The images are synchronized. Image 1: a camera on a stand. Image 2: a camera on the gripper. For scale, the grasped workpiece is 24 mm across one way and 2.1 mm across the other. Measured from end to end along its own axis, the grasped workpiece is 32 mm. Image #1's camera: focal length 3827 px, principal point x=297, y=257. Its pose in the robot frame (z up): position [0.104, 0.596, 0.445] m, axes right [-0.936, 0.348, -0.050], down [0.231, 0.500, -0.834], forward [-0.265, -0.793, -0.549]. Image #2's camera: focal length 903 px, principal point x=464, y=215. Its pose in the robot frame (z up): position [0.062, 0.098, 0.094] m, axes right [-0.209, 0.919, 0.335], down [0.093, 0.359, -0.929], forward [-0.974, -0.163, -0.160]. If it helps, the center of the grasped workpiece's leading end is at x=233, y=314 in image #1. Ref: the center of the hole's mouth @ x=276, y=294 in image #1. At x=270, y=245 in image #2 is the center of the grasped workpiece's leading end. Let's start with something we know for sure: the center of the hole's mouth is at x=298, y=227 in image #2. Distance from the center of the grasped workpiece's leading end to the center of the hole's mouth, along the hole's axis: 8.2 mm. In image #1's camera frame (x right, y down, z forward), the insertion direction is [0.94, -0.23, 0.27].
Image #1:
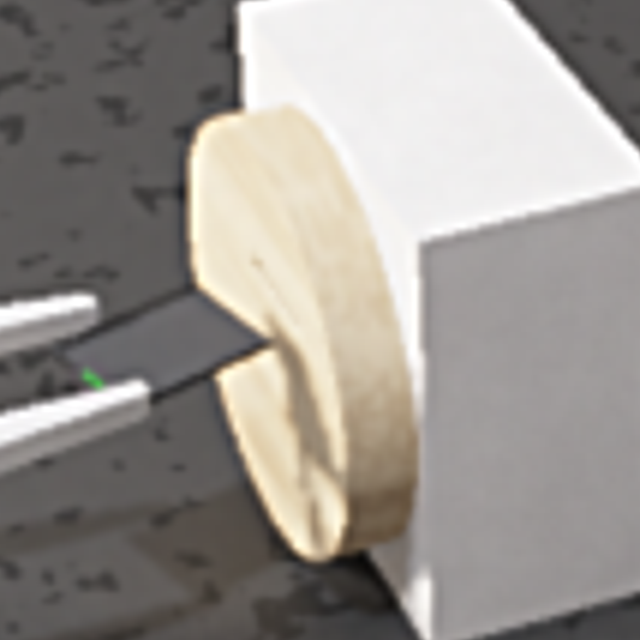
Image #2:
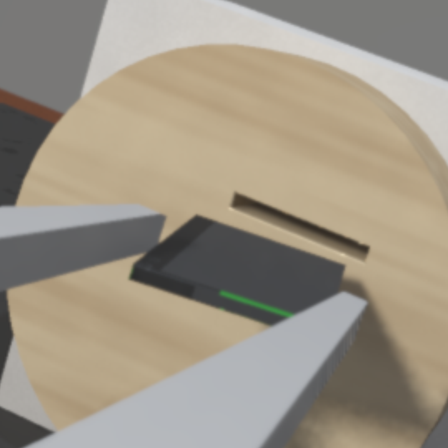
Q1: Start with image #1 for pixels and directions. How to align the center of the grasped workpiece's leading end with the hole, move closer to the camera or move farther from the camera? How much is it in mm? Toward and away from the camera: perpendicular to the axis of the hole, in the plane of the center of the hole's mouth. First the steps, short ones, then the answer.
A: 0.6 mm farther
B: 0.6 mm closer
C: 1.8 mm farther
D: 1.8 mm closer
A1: Image #1: leading end at x=233, y=314, hole at x=276, y=294
Image #2: leading end at x=270, y=245, hole at x=298, y=227
Let g be the gap along the axis, d the offset away from image #1's camera, and s the offset downward in image #1
s ≈ 1.6 mm
In image #1 it looks 8.4 mm out along the axis: 0.97 g + 0.26 d = 8.4
In image #2 it looks 4.9 mm out along the axis: 0.4 g + 0.92 d = 4.9
Solving: g = 8.2 mm, d = 1.8 mm
Final answer: D
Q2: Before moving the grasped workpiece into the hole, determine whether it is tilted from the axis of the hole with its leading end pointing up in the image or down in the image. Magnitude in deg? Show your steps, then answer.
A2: Leading end at x=233, y=314
30 mm back along its center line: x=95, y=376
If it were straight, that would be at x=75, y=354
The difference has a component of 26.8 px down in the image
At about 5.68 px/mm, that's 26.8 / 5.68 = 4.7 mm
Its rear end leans asin(4.7 / 30) = 9° that way, so its leading end points up in the image
Final answer: up, 9°
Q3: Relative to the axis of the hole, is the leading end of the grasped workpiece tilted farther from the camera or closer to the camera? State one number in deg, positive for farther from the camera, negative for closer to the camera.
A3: 13
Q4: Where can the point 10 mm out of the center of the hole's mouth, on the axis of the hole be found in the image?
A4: x=224, y=307
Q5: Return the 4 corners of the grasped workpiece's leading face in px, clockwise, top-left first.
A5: x=195, y=280, x=272, y=339, x=273, y=348, x=195, y=290
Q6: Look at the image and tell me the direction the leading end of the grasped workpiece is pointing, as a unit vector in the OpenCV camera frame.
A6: [0.80, -0.36, 0.48]
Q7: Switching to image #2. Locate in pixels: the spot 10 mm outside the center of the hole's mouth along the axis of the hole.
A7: x=273, y=234
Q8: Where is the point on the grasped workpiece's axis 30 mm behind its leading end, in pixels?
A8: x=231, y=299
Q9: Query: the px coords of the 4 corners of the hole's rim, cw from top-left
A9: x=234, y=192, x=369, y=247, x=364, y=263, x=229, y=208
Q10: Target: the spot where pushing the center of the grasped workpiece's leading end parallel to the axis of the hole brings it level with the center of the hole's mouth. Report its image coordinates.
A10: x=291, y=239
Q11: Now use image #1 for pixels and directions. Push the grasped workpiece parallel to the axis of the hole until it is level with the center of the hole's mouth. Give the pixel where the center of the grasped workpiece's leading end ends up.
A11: x=276, y=303
